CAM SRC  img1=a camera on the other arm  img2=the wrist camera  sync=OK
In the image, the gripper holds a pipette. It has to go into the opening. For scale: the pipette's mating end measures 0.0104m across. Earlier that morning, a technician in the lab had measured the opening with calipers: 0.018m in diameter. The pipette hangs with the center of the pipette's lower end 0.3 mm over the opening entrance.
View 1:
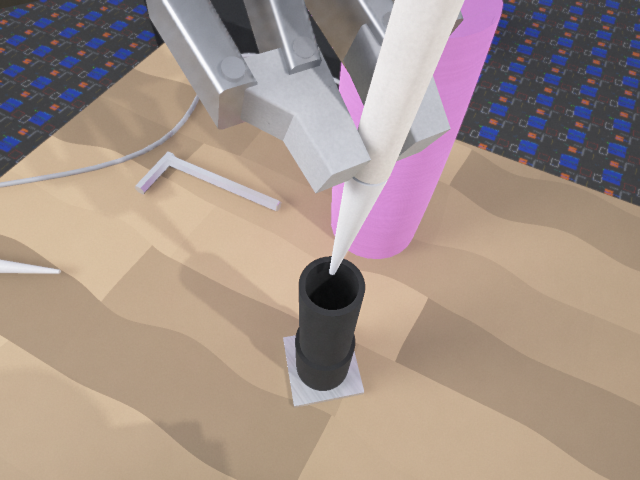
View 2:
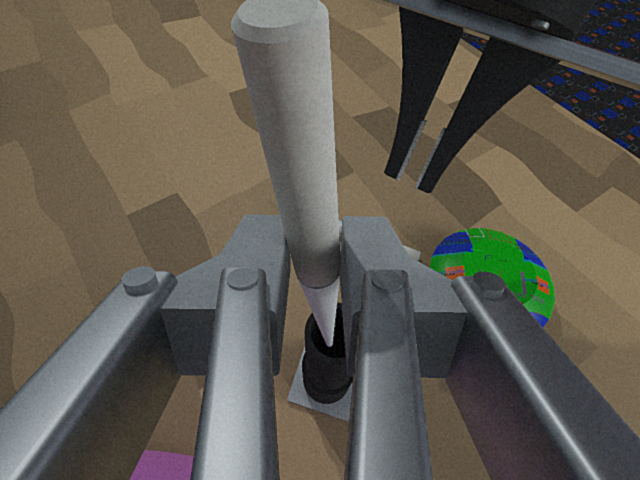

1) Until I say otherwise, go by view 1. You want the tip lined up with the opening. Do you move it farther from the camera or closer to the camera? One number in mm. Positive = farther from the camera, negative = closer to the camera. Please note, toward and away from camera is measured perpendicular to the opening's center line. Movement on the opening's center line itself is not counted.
-4.7
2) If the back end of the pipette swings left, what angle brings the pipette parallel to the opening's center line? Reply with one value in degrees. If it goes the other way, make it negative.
6.4
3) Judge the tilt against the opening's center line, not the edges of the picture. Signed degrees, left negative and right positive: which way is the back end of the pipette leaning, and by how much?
+6.4°
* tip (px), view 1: (332, 272)
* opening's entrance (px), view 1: (331, 285)
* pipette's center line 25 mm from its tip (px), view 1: (346, 231)
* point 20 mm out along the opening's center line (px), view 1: (335, 254)
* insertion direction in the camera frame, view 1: [-0.03, 0.54, 0.84]
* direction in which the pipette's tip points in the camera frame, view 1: [-0.14, 0.53, 0.84]
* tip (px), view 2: (329, 343)
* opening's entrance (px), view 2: (336, 332)
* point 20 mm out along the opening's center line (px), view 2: (340, 312)
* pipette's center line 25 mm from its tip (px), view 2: (325, 315)
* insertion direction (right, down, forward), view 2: [-0.02, 0.51, 0.86]
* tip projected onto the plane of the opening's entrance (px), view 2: (329, 343)
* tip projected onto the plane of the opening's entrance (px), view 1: (332, 272)
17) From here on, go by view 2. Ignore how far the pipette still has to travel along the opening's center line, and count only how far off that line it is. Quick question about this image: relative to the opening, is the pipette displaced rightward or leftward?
It's displaced leftward.
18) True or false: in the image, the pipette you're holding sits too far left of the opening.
True
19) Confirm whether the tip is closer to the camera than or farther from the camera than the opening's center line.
closer
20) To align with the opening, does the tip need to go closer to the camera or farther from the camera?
farther
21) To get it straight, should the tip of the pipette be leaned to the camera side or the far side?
Lean it 2.2° to the far side.
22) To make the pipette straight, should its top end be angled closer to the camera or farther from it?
It should be angled closer to the camera.
